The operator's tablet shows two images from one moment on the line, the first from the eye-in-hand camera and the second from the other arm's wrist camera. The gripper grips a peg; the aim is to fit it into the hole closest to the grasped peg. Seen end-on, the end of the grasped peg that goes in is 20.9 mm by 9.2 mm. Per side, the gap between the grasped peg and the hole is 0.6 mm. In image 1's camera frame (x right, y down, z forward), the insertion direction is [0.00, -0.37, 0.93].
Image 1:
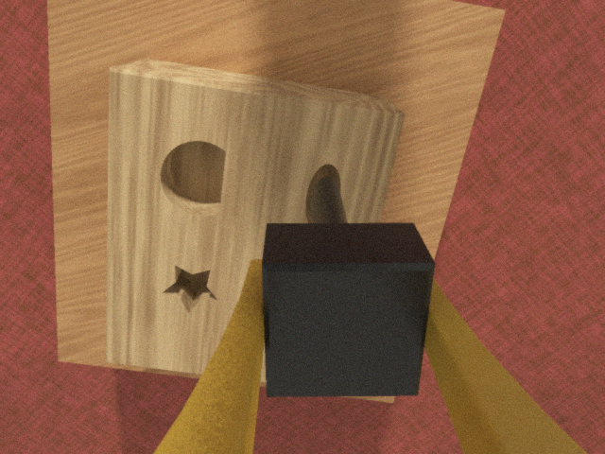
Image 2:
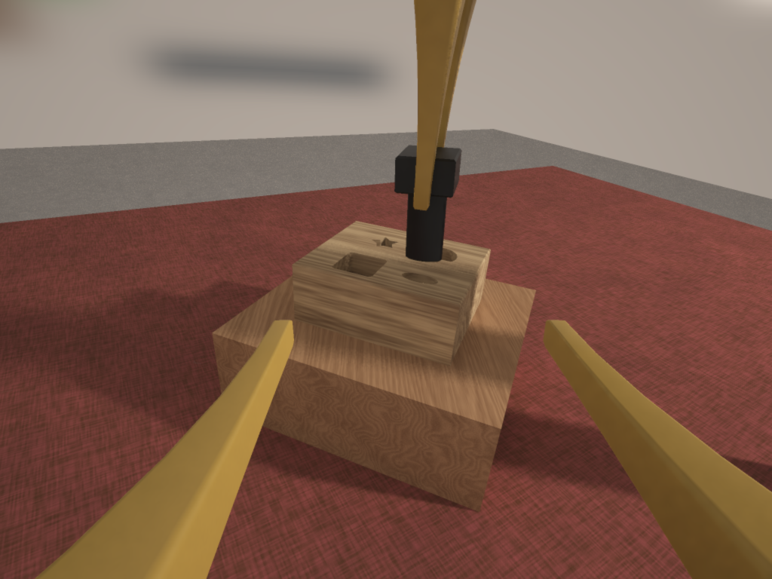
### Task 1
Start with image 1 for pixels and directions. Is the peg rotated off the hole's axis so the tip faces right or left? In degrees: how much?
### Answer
0.2 deg left
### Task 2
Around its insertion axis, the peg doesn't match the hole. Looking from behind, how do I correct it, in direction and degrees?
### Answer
Clockwise by 8.9°
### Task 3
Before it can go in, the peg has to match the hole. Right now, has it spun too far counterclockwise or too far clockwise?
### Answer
counterclockwise
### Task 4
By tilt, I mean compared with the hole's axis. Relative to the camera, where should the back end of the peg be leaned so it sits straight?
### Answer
Toward the camera
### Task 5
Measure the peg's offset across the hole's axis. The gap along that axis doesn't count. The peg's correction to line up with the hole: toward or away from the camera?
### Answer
Away
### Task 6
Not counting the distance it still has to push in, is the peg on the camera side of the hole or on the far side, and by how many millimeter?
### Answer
On the camera side, 1 mm.
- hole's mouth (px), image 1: [323, 198]
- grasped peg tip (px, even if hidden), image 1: [326, 209]
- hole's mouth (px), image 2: [419, 278]
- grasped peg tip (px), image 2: [423, 259]
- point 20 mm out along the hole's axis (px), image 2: [423, 246]
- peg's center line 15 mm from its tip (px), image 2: [424, 234]
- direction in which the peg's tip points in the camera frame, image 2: [-0.02, 0.88, 0.48]
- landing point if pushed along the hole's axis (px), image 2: [421, 278]
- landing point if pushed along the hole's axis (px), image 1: [323, 195]
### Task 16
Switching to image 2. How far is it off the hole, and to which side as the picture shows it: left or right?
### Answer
1 mm to the right
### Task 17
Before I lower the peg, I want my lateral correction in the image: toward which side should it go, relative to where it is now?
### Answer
The left.
